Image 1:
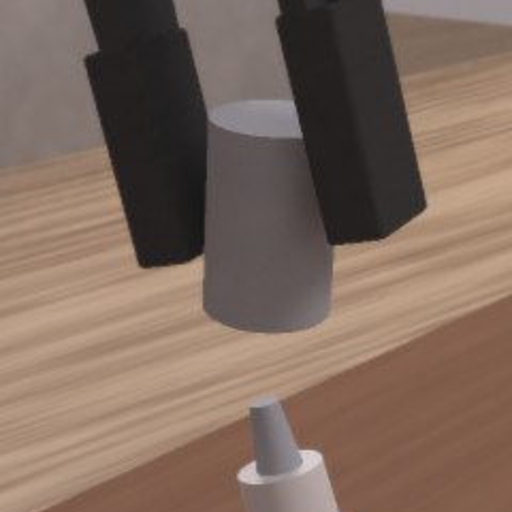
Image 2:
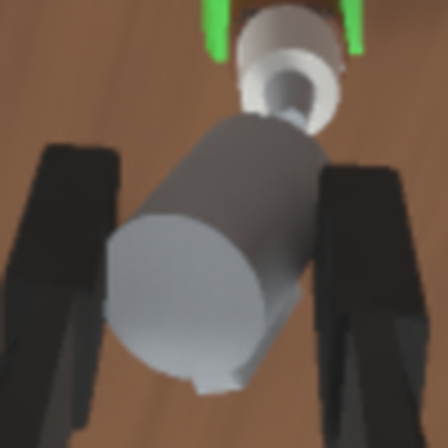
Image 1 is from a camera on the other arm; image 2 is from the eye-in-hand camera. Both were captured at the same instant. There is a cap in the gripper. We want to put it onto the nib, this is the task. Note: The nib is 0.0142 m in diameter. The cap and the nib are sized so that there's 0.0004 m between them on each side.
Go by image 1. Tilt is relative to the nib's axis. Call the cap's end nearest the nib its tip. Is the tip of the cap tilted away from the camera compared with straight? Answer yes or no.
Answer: yes
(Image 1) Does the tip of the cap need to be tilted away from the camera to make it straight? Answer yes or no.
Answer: no
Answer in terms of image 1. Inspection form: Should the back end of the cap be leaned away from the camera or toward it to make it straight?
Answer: The back end should be leaned 10° away from the camera.
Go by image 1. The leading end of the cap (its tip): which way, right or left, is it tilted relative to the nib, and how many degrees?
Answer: Left, 15°
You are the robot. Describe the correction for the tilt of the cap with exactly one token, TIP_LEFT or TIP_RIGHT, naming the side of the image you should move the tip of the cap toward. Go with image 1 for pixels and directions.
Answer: TIP_RIGHT
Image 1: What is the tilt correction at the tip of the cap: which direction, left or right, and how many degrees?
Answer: Right, 15°
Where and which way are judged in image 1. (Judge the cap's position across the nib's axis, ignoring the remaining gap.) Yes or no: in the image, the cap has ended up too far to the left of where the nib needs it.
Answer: No
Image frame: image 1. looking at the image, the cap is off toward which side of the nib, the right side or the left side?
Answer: the right side
